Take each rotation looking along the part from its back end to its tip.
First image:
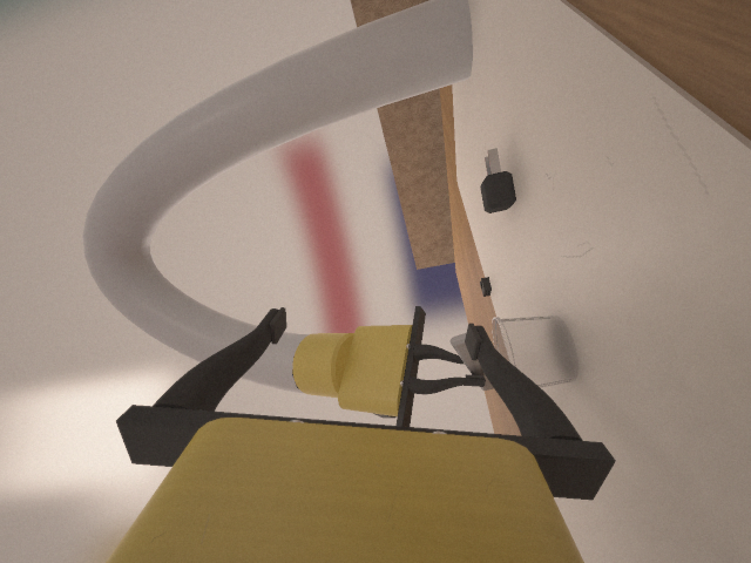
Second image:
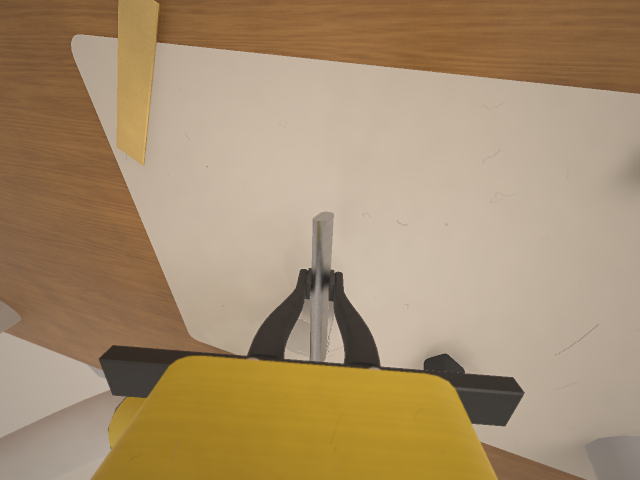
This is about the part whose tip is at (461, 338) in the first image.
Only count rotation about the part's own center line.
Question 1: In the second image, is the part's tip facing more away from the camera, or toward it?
Away
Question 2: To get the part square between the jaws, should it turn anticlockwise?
Yes
